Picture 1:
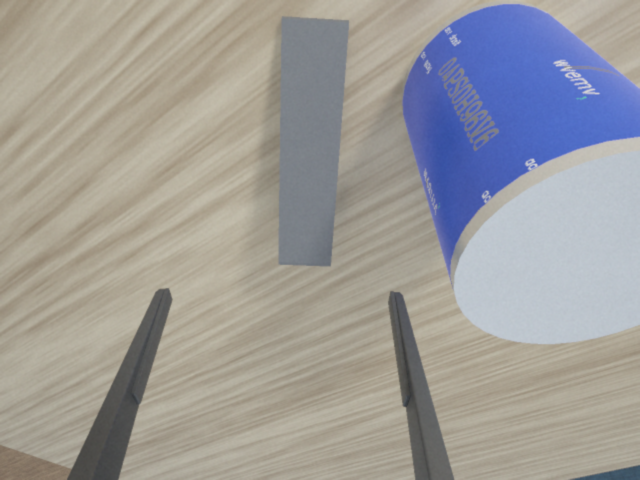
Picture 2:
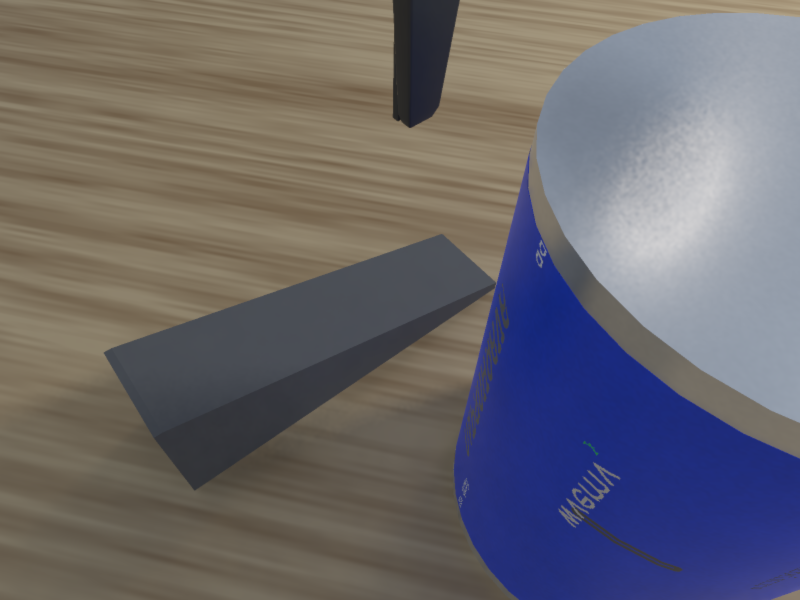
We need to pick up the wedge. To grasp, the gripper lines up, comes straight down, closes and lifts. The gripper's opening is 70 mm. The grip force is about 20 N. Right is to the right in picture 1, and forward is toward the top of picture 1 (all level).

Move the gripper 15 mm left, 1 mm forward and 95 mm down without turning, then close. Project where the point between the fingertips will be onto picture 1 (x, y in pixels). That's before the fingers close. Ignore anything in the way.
(261, 139)

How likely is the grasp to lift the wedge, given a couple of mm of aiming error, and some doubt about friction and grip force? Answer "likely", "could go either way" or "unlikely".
could go either way

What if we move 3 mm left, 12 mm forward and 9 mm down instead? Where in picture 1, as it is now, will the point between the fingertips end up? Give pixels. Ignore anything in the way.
(270, 249)

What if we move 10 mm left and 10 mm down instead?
(252, 272)
